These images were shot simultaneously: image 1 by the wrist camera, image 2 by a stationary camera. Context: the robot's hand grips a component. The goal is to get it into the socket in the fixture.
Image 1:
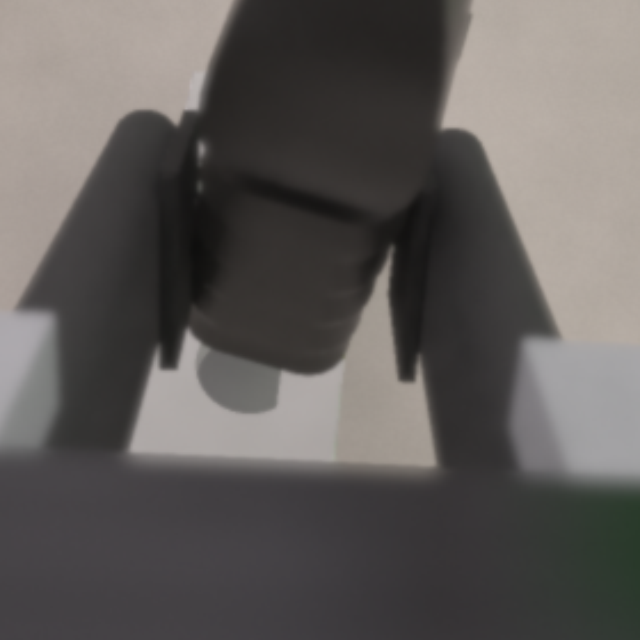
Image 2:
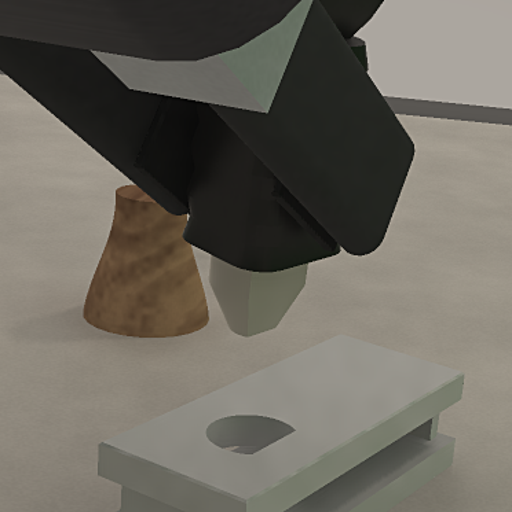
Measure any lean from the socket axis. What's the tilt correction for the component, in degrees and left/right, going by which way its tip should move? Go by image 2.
2° right

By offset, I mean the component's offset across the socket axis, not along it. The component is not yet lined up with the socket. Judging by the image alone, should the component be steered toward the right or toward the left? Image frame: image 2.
Toward the right

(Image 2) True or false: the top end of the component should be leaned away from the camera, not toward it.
True

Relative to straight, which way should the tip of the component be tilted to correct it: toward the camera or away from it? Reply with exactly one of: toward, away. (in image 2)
toward

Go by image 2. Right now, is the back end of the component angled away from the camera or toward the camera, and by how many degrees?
Toward the camera, 5 degrees

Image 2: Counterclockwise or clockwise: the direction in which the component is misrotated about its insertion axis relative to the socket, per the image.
clockwise

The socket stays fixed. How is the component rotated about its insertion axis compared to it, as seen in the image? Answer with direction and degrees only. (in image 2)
clockwise 9 degrees

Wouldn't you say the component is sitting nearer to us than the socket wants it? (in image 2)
Yes

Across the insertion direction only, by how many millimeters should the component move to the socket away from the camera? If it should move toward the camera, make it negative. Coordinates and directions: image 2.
+6 mm

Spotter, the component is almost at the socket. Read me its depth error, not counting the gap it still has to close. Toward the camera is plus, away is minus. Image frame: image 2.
+6 mm
